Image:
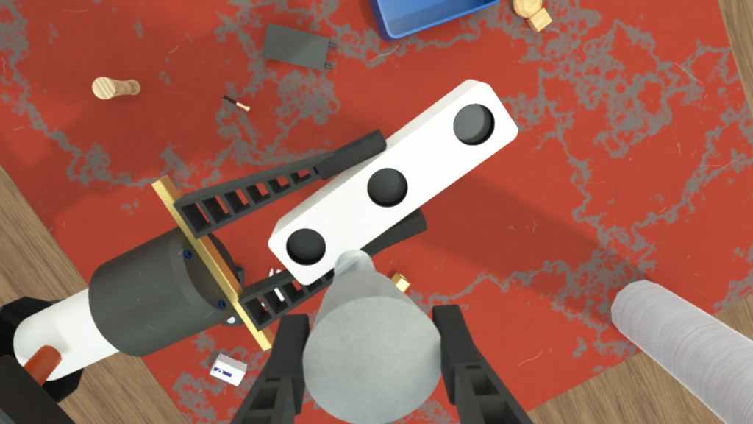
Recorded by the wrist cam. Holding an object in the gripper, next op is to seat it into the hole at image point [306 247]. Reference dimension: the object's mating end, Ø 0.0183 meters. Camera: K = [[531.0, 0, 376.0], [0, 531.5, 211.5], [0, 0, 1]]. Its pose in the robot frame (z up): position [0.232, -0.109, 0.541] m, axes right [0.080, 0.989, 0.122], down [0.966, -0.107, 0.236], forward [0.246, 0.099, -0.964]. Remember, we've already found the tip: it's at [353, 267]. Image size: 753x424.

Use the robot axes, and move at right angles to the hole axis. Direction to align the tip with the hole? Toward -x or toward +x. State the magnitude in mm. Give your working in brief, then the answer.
Move to the right ≈ -24.4 mm, along [0.23, 0.97, 0.08]
Move further from the camera ≈ 4.8 mm, along [0.97, -0.22, -0.08]
x: -24.4 × 0.23 + 4.8 × 0.97 = -1.0 mm
Answer: -x, 1.0 mm

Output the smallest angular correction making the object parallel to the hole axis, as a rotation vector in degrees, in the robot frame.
[5, 2, 0]

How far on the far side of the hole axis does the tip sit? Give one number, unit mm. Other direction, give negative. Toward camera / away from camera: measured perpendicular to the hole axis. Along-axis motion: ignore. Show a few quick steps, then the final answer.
Tip at [353, 267], hole at [306, 247]
Gap along the axis ≈ 29.6 mm
Pushed straight in, it lands at [353, 244]
Its miss has a component of 8.7 px nearer to the camera
Scale that way ≈ 1.8 px/mm
Offset = 8.7 / 1.8 = 4.8 mm
Answer: -4.8

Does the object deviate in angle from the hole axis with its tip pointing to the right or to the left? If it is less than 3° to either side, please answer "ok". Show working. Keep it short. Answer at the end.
Tip at [353, 267]
50 mm back along its center line: [363, 314]
If it were straight, that would be at [352, 320]
The difference has a component of 9.8 px to the right
At about 2.65 px/mm, that's 9.8 / 2.65 = 3.7 mm
Its back end leans asin(3.7 / 50) = 4° that way, so its tip points to the left
Answer: left

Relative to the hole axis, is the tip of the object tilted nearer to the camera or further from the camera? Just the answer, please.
further

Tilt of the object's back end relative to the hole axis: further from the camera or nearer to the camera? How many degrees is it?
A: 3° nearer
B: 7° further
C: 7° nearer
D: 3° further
A

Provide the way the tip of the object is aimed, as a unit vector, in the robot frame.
[-0.02, 0.01, -1.00]

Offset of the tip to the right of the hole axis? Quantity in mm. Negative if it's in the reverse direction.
24.4

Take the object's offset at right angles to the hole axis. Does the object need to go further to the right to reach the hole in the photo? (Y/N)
N

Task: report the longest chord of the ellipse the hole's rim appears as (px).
39 px

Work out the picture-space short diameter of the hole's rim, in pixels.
35 px

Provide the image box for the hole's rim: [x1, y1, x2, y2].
[286, 229, 325, 264]

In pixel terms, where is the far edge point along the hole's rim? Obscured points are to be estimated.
[303, 264]

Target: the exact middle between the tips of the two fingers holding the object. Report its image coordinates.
[371, 326]

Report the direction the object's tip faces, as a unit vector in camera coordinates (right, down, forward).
[-0.12, -0.25, 0.96]
